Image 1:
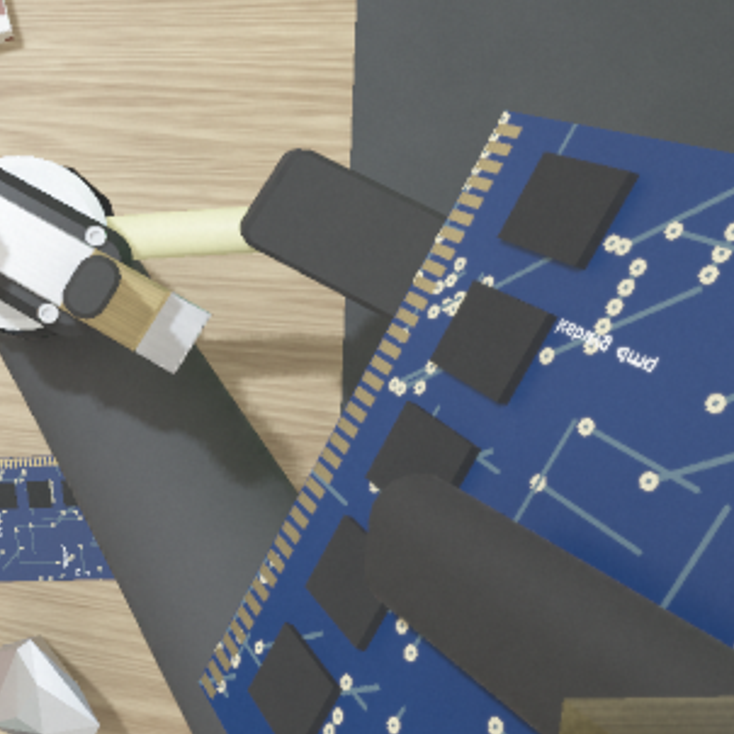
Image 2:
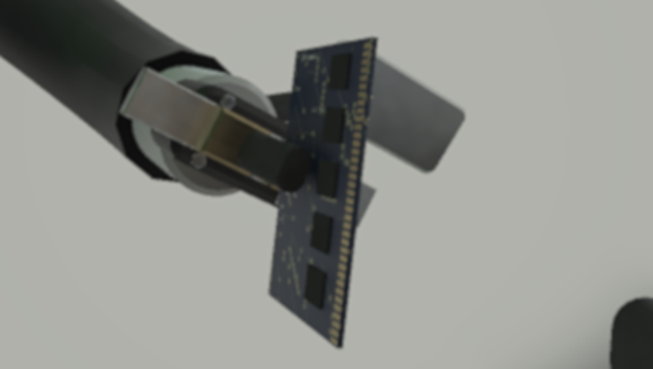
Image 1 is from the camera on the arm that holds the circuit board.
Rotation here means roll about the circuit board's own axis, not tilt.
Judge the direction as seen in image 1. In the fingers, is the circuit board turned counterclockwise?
no

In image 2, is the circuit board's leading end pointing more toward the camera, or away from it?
toward
